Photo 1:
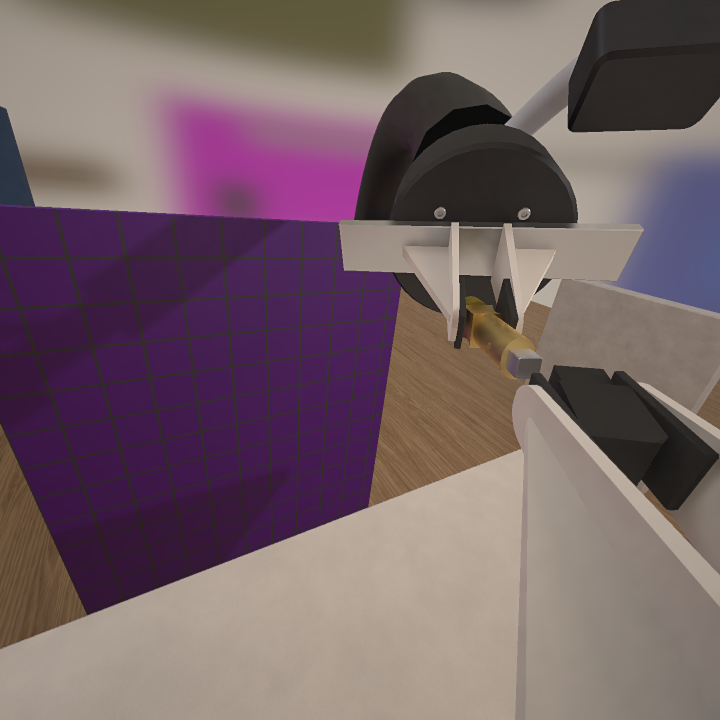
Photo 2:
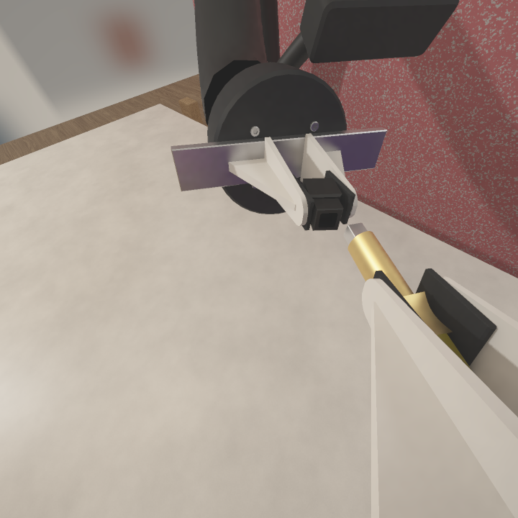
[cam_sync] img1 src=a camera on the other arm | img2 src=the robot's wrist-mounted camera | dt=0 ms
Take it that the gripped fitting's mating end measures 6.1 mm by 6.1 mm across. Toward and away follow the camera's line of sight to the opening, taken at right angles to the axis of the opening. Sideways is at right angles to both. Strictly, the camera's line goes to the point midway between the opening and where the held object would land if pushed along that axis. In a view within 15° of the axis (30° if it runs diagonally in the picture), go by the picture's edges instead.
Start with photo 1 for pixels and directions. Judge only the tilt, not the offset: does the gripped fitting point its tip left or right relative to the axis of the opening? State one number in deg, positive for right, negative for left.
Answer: +14.8

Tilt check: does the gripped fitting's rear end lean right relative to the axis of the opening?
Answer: no

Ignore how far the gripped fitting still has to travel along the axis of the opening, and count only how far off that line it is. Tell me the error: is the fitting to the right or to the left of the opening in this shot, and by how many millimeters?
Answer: To the left, 7.1 millimeters

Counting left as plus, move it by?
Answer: -7.1 mm

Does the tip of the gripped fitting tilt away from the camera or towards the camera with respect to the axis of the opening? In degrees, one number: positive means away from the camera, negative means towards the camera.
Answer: -3.4

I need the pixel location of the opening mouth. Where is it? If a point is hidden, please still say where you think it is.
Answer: [570, 384]

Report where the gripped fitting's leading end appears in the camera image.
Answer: [529, 369]

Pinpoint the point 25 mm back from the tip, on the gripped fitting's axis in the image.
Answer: [494, 337]

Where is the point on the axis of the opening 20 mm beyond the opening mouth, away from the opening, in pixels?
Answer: [549, 342]

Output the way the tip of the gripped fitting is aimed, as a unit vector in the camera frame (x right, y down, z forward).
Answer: [0.00, 0.38, -0.93]

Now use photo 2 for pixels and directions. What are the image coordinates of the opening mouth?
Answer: [327, 220]

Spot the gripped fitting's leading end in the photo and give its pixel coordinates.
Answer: [352, 229]

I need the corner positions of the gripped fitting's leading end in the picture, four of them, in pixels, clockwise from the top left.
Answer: [347, 224], [362, 222], [356, 233], [342, 235]

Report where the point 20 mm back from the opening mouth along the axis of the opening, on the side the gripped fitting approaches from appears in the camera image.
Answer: [342, 254]

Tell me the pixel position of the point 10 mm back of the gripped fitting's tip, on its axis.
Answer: [364, 249]

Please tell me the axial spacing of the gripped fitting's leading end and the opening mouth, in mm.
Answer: 5.6

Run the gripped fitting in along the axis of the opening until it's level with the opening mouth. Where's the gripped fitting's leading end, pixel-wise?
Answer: [347, 220]

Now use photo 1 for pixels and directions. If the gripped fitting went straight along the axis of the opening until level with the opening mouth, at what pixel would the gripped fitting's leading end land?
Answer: [534, 381]

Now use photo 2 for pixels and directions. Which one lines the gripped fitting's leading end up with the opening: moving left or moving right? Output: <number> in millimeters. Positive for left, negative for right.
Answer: +6.8

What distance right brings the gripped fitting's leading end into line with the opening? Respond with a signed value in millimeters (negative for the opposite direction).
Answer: -6.8
